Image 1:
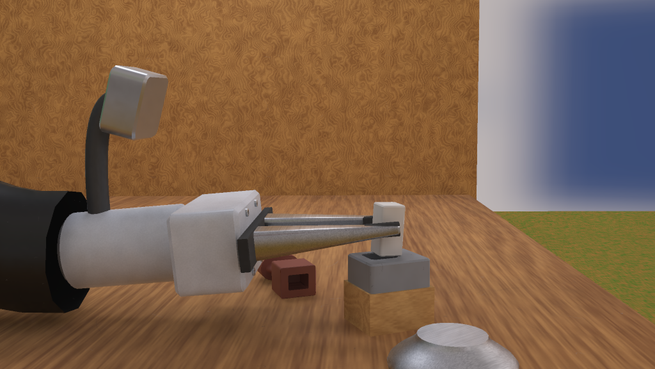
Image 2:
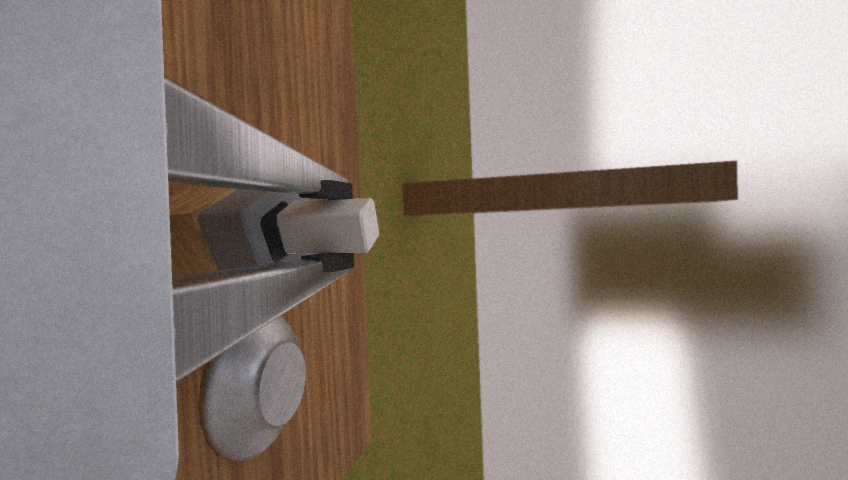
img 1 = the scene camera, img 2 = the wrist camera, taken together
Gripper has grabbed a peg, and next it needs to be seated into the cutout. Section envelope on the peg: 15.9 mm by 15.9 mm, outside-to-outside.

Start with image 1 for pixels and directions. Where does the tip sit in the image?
[386, 253]

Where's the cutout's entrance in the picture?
[379, 255]

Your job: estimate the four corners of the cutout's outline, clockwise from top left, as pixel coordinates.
[360, 254], [385, 251], [398, 257], [372, 259]

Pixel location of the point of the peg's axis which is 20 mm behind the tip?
[388, 222]

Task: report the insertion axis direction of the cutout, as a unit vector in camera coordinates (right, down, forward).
[0.01, 0.99, 0.11]

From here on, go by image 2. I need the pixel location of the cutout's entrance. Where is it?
[280, 232]

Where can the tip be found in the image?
[289, 227]

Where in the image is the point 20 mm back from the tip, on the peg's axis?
[339, 225]

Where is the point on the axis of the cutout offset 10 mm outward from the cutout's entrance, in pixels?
[305, 231]

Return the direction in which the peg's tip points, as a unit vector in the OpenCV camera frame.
[-0.98, 0.02, 0.21]

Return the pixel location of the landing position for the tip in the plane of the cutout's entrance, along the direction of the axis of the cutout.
[287, 227]

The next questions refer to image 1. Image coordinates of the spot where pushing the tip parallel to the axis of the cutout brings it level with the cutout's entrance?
[386, 255]

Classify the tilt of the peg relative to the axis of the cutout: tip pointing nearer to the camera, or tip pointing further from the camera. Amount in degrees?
1° further

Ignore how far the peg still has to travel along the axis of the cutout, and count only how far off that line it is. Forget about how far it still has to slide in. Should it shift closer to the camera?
Yes

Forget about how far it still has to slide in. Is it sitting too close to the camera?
No

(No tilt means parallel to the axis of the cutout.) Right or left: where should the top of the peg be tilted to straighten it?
left

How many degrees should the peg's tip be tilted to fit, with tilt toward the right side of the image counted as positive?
4°

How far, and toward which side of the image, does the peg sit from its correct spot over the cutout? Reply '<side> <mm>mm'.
right 4.2mm

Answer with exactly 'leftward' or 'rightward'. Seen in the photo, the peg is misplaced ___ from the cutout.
rightward

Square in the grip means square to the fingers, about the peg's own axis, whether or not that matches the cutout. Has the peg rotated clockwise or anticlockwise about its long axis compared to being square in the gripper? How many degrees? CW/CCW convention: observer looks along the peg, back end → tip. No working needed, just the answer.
23° anticlockwise
